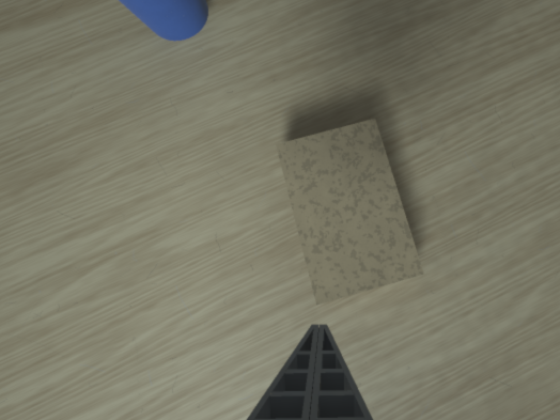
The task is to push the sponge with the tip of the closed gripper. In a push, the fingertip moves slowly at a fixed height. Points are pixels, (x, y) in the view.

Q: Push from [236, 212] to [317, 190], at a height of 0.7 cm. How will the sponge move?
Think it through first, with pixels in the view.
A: In the view, it goes mostly right.
The center of mass is at [346, 209].
The push's line passes above the center of mass.
Pushing right, above the center of mass, turns it clockwise.
Answer: It slides, and turns clockwise by about 10° (seen from above).
